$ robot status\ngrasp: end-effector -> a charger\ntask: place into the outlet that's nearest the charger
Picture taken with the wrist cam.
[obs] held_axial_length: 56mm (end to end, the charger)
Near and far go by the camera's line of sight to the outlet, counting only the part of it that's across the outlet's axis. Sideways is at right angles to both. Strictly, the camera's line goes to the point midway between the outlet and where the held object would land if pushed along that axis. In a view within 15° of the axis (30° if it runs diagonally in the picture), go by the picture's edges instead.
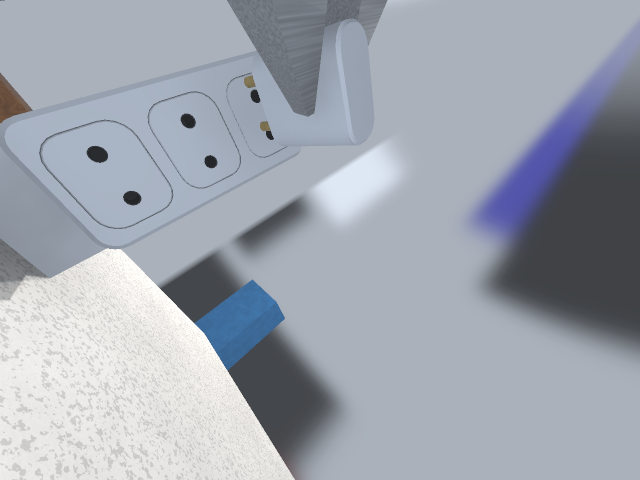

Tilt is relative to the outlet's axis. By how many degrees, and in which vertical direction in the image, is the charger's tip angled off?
5° up
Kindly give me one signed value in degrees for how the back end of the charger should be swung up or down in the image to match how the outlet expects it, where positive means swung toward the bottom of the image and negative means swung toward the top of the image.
-5°
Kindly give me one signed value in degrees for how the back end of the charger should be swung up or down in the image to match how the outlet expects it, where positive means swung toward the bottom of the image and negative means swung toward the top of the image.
-5°
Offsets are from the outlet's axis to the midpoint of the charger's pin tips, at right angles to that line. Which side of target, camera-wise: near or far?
Near.
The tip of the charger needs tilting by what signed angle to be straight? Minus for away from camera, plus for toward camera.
-12°
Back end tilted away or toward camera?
away
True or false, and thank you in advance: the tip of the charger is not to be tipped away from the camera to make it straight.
False
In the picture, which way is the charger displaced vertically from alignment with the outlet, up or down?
Up
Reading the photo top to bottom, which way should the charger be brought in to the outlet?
Toward the bottom
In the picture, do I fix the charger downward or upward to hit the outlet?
Fix it downward in the picture.
